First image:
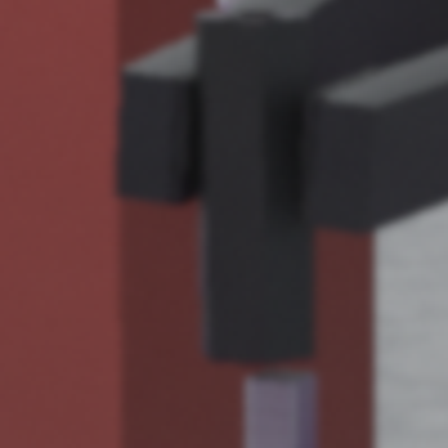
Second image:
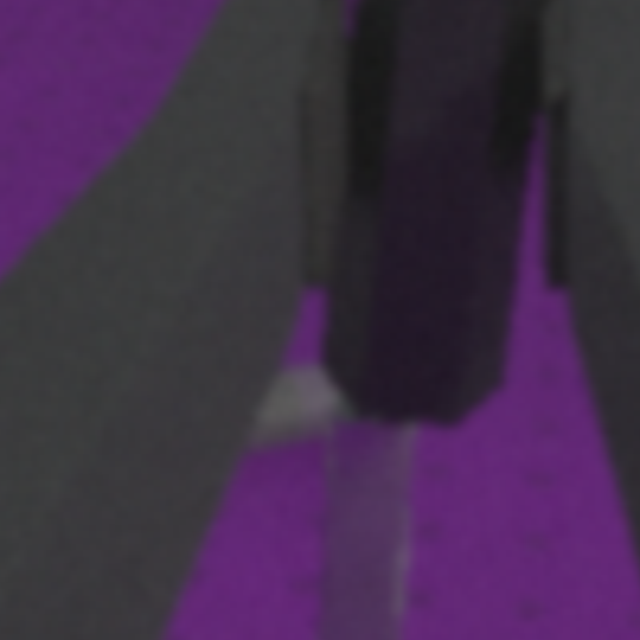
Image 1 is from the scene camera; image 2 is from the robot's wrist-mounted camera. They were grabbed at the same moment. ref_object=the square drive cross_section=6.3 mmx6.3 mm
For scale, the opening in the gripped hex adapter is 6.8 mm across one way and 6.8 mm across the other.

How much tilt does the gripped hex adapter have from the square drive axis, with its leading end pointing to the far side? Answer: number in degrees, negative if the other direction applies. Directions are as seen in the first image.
-3.2
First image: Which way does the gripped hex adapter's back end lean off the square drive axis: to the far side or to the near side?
Far side
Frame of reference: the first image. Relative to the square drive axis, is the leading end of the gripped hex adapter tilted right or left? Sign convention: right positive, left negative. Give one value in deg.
+1.0
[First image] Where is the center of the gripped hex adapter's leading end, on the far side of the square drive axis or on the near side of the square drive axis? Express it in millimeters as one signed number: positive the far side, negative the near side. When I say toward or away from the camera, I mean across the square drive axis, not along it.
+1.0
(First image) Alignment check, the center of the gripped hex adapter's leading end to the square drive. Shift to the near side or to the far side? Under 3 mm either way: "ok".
ok
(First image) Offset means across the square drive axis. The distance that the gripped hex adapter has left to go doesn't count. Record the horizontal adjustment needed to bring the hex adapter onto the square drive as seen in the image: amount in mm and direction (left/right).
2.6 mm right
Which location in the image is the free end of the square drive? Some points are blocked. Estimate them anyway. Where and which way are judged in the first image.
[280, 375]
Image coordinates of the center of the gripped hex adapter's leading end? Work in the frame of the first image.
[258, 356]
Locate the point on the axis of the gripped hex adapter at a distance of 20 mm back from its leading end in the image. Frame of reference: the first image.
[255, 188]
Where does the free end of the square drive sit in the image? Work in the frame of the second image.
[374, 401]
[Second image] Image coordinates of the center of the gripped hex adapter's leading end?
[411, 379]
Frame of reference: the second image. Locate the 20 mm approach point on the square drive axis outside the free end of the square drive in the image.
[389, 171]
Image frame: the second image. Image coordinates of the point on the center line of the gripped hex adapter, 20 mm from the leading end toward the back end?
[436, 153]
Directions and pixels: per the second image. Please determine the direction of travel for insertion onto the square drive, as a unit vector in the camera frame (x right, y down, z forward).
[-0.08, 0.96, 0.26]
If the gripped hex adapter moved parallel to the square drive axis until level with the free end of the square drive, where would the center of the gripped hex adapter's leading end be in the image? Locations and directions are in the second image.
[409, 403]
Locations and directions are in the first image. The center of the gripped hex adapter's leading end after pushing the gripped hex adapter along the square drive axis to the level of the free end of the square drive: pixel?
[259, 374]
